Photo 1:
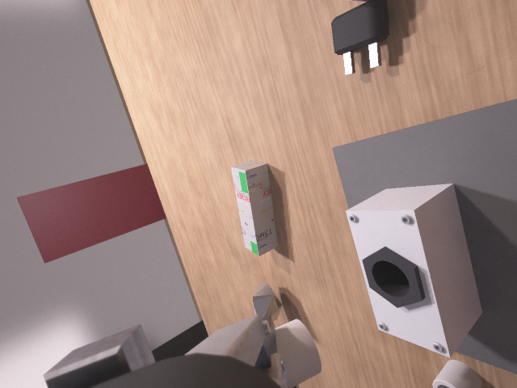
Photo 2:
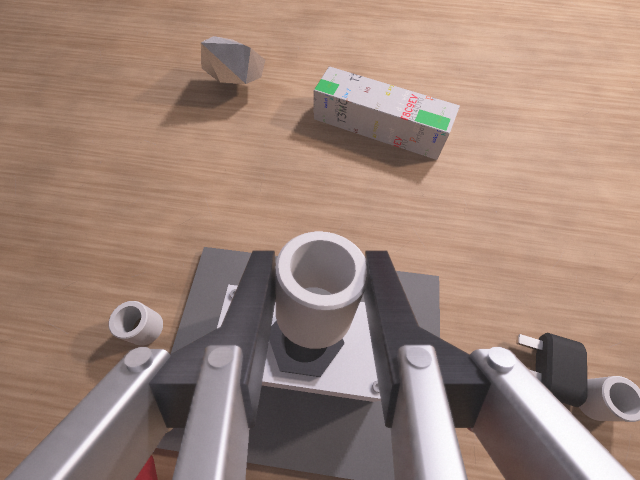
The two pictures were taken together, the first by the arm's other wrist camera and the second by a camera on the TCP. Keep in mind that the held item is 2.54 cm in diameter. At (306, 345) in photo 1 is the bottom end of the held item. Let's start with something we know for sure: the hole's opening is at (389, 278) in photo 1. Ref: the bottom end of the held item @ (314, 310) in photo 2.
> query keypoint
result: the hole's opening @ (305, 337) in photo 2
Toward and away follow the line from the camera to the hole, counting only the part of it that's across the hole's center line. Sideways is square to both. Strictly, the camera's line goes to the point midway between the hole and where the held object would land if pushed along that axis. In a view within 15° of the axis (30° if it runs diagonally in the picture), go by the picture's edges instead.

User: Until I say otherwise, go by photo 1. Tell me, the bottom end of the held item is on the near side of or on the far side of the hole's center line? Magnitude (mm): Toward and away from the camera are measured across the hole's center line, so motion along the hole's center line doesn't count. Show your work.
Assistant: Leading end at (306, 345), hole at (389, 278)
Gap along the axis ≈ 80.6 mm
Pushed straight in, it lands at (395, 270)
Its miss has a component of 9.5 px to the near side
Scale that way ≈ 1.09 px/mm
Offset = 9.5 / 1.09 = 8.7 mm
Answer: 8.7 mm to the near side
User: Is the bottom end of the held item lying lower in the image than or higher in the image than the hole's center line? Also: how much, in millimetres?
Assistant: 1.6 mm higher
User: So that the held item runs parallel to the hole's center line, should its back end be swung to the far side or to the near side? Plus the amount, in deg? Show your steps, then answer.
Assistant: Leading end at (306, 345)
10 mm back along its center line: (288, 353)
If it were straight, that would be at (291, 357)
The difference has a component of 1.0 px to the far side
At about 0.79 px/mm, that's 1.0 / 0.79 = 1.3 mm
Its back end leans asin(1.3 / 10) = 7° that way, so its leading end points to the near side
Answer: 7° to the near side
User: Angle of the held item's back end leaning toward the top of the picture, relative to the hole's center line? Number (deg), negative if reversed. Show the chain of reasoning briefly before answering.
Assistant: Leading end at (306, 345)
10 mm back along its center line: (288, 353)
If it were straight, that would be at (291, 357)
The difference has a component of 4.8 px toward the top of the picture
At about 2.36 px/mm, that's 4.8 / 2.36 = 2.0 mm
Its back end leans asin(2.0 / 10) = 12° that way, so its leading end points toward the bottom of the picture
Answer: +12
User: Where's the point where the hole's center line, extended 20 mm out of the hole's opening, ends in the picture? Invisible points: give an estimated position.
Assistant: (372, 294)
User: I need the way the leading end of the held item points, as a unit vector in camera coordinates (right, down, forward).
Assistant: [0.91, -0.25, 0.32]
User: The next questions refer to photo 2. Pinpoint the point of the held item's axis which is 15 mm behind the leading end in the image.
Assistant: (318, 287)
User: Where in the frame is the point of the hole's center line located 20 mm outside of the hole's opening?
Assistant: (303, 329)
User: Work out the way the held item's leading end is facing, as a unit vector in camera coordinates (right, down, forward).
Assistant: [-0.10, 0.62, 0.78]
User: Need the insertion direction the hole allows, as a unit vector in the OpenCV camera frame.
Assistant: [0.00, 0.44, 0.90]
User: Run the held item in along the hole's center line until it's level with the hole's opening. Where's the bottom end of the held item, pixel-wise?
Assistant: (316, 349)
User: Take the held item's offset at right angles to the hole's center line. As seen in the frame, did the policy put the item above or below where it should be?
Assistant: Below
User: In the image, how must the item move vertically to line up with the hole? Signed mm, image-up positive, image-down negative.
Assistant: +6.4 mm
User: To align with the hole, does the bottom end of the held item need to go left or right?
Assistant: Left
